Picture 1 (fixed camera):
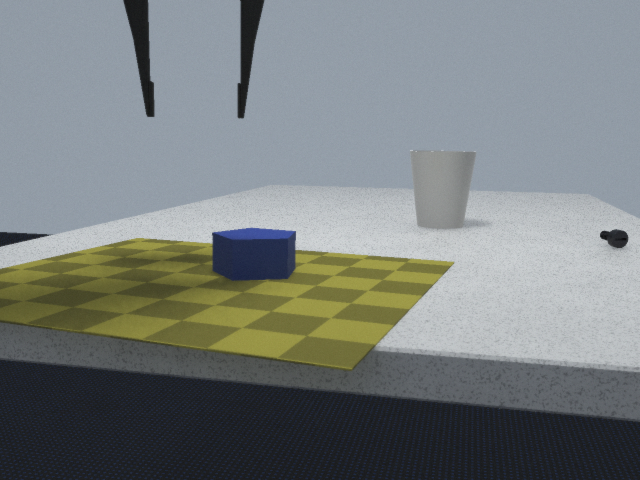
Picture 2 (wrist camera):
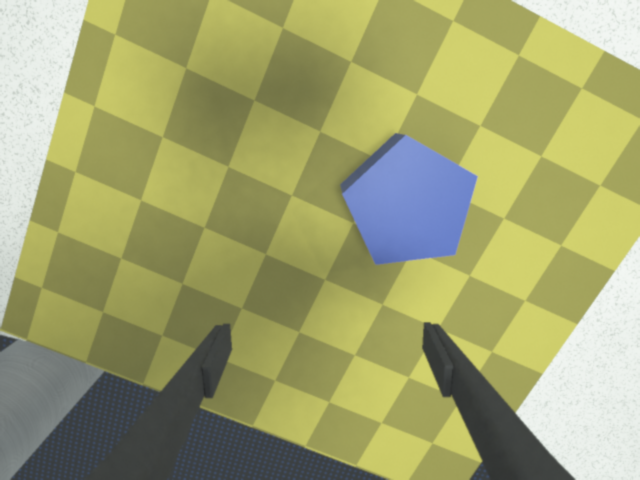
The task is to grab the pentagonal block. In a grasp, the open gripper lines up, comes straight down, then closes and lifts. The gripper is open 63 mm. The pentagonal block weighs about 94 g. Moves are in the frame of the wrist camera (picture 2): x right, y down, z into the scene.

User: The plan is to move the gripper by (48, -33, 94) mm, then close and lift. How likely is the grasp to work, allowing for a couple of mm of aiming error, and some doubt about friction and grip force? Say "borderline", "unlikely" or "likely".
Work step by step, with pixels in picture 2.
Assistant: Open fingertips: (353, 237) and (467, 236)
Their height above the table: 25 mm
Way in: clear.
The fingers overlap it by 8 mm from their tips.
Width at the pads: 53 mm
Once gripped, the pads press on it about 20° from head-on.
Weight: about 94 g
Center of mass: (405, 200), 19 mm horizontally from the middle of where it's gripped
The pads can hold that.
Answer: likely

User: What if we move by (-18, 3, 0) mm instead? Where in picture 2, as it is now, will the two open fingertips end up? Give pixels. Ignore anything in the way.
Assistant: (176, 345) and (367, 344)

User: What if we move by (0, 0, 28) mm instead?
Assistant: (246, 320) and (405, 319)

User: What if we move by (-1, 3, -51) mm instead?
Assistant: (174, 405) and (478, 404)

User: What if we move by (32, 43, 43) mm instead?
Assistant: (325, 413) and (472, 412)

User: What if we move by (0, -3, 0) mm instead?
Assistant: (231, 328) and (422, 327)

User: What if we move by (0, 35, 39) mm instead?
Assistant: (251, 396) and (399, 396)

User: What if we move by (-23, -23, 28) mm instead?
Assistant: (188, 262) and (346, 260)
